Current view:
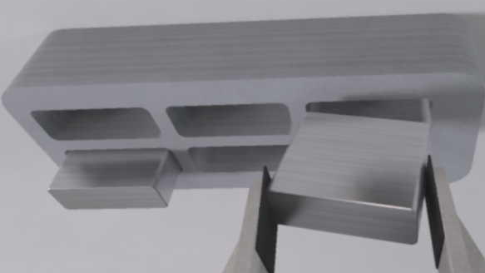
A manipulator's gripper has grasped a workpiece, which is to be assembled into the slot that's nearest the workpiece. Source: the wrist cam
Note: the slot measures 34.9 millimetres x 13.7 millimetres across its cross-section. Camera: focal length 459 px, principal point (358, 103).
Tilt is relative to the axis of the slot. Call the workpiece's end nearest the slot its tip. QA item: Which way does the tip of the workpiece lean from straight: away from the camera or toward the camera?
The tip leans 9° away from the camera.
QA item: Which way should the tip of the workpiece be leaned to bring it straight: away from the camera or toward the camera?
The tip should be leaned 9° toward the camera.
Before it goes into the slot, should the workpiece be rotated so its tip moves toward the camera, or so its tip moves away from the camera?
It should be rotated so its tip moves toward the camera.
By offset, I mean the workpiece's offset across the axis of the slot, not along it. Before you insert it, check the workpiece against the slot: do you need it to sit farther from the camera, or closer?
Farther
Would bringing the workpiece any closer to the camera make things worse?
Yes
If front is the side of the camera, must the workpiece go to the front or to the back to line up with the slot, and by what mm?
To the back, 4.1 mm.
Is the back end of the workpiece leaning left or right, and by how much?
Left, 12°
